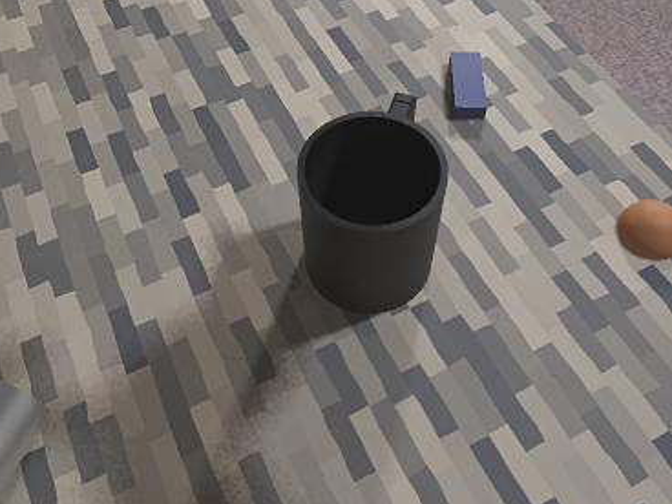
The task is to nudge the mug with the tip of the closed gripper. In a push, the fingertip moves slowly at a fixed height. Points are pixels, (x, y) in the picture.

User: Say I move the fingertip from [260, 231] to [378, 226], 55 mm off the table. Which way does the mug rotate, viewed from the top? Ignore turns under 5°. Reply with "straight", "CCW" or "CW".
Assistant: CCW

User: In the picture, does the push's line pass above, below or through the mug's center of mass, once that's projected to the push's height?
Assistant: Below it

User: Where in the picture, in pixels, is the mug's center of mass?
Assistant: [373, 211]

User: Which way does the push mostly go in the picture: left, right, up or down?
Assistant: right
